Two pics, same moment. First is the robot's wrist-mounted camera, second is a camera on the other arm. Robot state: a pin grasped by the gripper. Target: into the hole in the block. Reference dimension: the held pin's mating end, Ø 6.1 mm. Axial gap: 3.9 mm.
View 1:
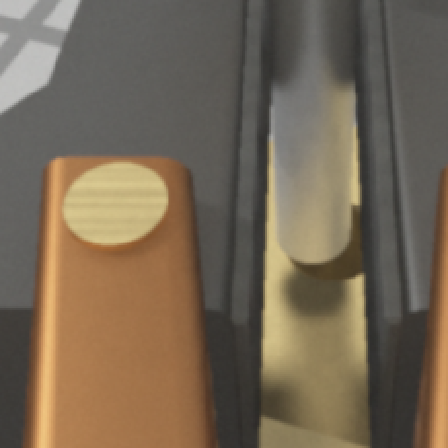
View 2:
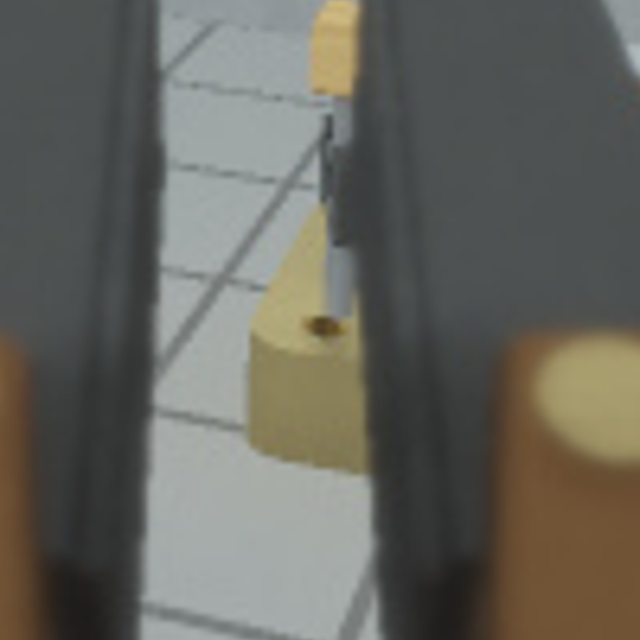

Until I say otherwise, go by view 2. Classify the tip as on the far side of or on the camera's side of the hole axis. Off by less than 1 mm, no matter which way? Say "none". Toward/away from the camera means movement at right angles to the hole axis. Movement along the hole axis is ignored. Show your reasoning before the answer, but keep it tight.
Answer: View 2: tip at [339, 311], hole at [324, 326]
View 1: tip at [312, 232], hole at [333, 239]
Let g be the gap along the axis, d the offset away from view 2's camera, and s the offset to the right in view 2
s ≈ 2.3 mm
In view 2 it looks 2.7 mm out along the axis: 0.87 g + 0.49 d = 2.7
In view 1 it looks -1.7 mm across the axis (right is positive): 0.99 d - 0.15 s = -1.7
Solving: g = 3.9 mm, d = -1.4 mm
=> camera's side
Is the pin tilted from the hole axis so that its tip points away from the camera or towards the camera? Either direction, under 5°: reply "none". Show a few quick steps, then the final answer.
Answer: If it were straight, the pin would be seen about 61° from end-on
It's seen about 63° from end-on
Its tail end leans 63 - 61 = 2° away from the camera, so its tip points towards the camera
=> none
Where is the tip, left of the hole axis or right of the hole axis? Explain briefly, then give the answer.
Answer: Tip at [339, 311], hole at [324, 326]
Gap along the axis ≈ 3.9 mm
Pushed straight in, it lands at [337, 330]
Its miss has a component of 13.3 px right
Scale that way ≈ 5.71 px/mm
Offset = 13.3 / 5.71 = 2.3 mm
=> right
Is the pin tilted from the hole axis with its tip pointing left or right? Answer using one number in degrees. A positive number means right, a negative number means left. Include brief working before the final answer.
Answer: Tip at [339, 311]
50 mm back along its center line: [355, 41]
If it were straight, that would be at [358, 44]
The difference has a component of 3.0 px left
At about 6.1 px/mm, that's 3.0 / 6.1 = 0.5 mm
Its tail end leans asin(0.5 / 50) = 1° that way, so its tip points right
=> 1
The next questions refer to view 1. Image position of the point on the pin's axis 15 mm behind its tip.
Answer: [313, 104]
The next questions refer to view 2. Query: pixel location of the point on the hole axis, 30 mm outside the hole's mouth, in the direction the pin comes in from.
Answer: [335, 171]
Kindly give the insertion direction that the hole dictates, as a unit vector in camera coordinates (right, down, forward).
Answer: [-0.04, 0.93, 0.35]
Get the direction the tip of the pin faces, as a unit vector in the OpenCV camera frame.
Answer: [-0.04, 0.95, 0.32]
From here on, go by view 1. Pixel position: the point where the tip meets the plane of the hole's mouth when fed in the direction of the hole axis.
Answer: [314, 260]
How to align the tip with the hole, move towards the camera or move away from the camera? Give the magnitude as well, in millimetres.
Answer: 2.1 mm away
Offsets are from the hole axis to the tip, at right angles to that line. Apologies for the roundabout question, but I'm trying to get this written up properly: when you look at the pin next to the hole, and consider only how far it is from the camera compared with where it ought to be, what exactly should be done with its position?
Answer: Move it farther from the camera
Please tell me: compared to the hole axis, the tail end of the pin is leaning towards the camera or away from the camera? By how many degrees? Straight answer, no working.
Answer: 0°
